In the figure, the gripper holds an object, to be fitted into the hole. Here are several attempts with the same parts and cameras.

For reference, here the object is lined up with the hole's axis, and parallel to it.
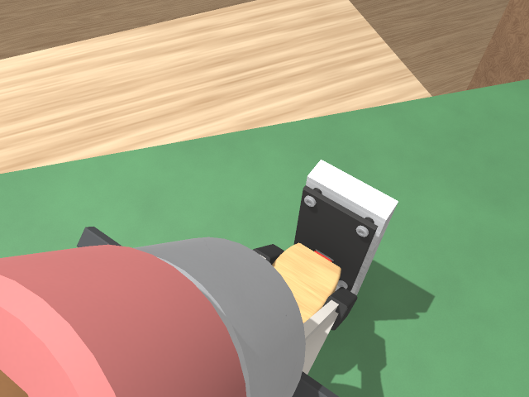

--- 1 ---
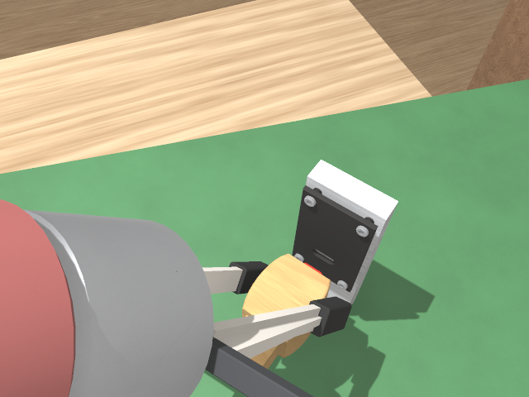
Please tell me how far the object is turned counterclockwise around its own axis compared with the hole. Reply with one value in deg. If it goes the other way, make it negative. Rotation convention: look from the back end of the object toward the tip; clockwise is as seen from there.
1
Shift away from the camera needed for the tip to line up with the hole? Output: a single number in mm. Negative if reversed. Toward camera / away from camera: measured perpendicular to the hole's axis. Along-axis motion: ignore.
3
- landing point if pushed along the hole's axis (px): (323, 254)

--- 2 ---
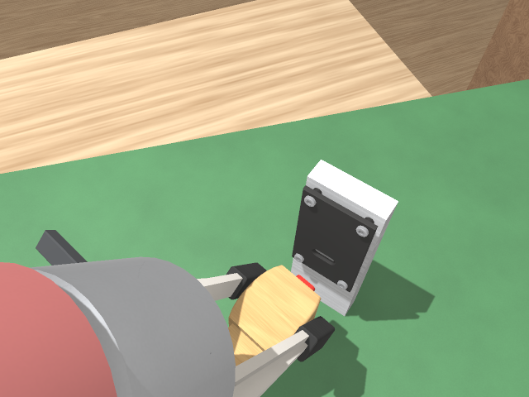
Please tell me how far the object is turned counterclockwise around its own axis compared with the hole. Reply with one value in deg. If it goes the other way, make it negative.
-1
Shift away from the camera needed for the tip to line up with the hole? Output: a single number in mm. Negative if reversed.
1
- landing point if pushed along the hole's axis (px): (324, 257)

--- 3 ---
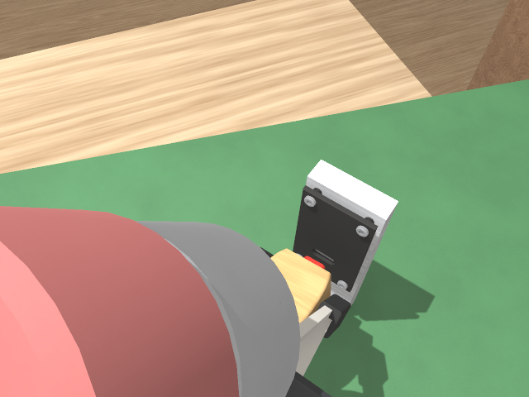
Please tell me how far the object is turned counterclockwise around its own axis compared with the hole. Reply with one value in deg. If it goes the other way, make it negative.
7
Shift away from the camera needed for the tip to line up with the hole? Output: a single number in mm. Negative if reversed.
12
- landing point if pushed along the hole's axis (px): (326, 246)

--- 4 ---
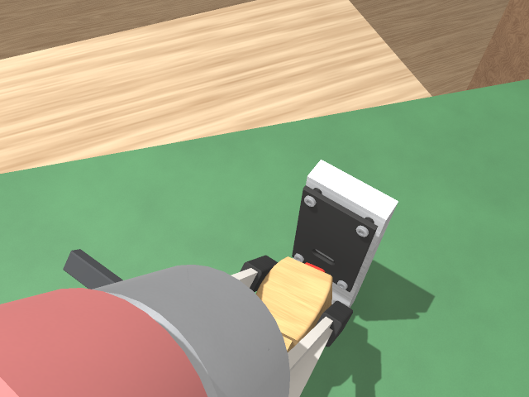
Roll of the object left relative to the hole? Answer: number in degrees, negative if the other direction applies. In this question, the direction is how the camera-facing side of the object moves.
8
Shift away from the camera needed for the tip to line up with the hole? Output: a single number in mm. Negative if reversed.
-2
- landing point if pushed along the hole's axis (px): (322, 258)

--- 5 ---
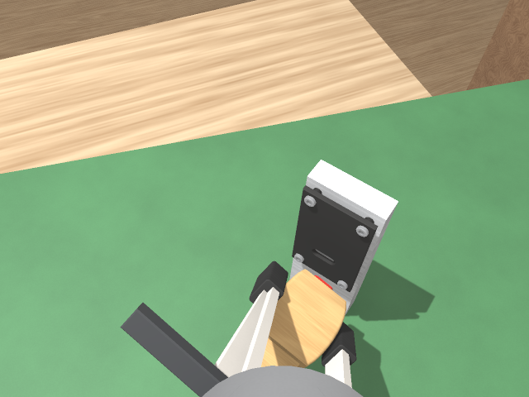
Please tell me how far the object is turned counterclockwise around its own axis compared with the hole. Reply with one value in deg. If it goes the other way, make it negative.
-17
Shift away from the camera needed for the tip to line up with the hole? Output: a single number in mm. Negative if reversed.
6
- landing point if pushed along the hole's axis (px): (337, 261)

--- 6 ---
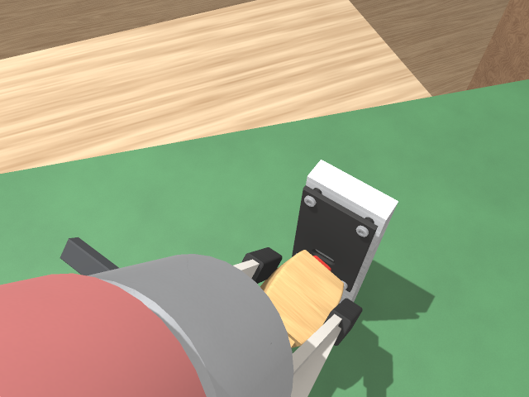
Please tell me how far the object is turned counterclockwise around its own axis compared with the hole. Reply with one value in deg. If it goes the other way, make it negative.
-20
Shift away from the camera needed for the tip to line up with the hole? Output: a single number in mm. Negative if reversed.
8
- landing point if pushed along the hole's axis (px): (329, 253)

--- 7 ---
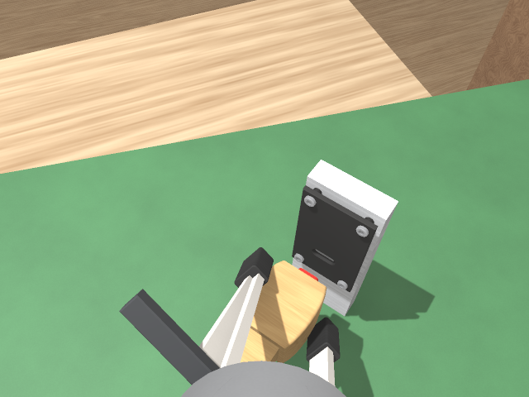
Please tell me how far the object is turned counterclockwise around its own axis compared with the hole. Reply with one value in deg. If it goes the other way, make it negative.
0
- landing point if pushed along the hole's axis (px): (321, 256)
